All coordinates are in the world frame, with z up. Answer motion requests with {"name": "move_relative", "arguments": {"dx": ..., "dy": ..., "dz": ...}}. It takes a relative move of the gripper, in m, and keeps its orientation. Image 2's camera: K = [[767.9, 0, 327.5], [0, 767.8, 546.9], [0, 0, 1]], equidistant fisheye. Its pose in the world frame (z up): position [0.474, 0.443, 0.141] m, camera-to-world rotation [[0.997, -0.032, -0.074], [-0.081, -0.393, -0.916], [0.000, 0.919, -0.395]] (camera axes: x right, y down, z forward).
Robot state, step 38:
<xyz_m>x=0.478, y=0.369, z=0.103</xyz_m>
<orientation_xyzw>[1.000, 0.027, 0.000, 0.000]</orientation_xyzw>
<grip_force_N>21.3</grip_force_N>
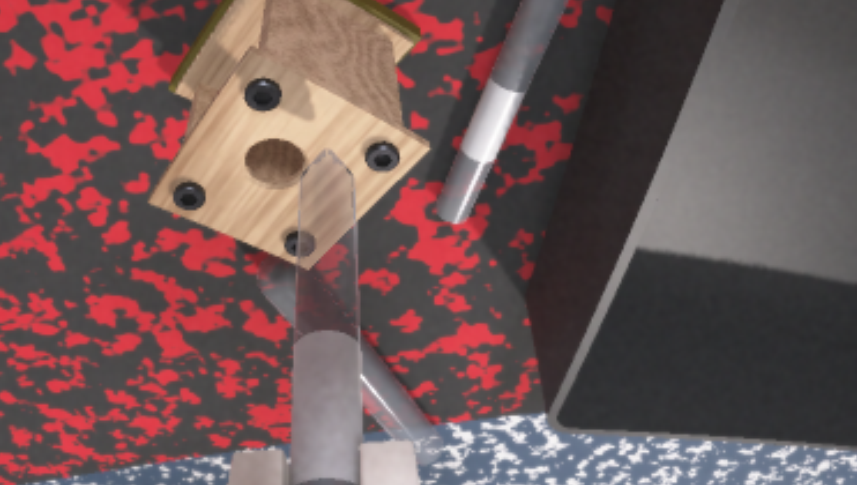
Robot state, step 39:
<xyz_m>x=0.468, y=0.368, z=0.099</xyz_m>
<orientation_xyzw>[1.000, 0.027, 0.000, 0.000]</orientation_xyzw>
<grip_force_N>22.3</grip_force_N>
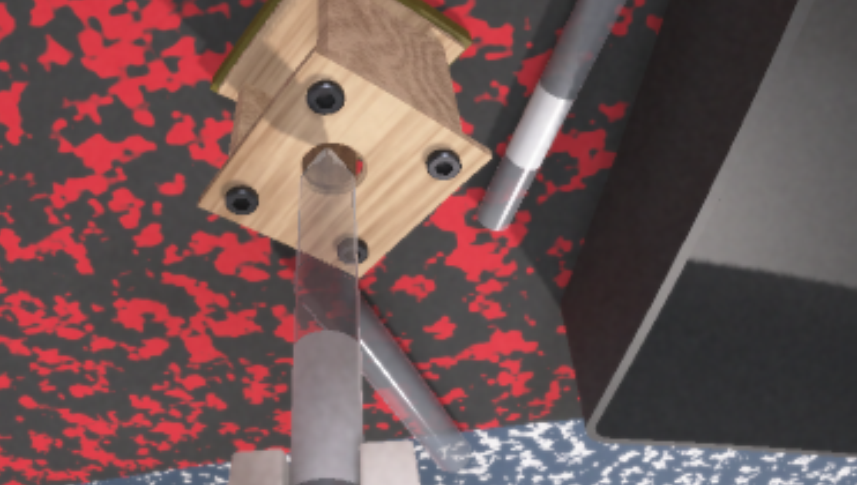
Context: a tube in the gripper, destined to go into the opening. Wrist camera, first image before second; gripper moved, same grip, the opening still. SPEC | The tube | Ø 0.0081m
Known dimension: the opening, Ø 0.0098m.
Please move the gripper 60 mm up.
{"name": "move_relative", "arguments": {"dx": 0.000, "dy": 0.000, "dz": 0.060}}
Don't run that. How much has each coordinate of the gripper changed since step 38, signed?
x=-0.010, y=-0.001, z=-0.004
